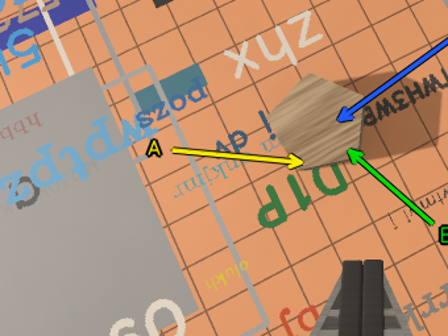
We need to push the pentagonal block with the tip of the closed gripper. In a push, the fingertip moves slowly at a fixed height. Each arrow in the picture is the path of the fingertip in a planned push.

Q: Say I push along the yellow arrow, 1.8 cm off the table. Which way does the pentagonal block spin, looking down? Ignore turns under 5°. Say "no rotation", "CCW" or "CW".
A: CCW
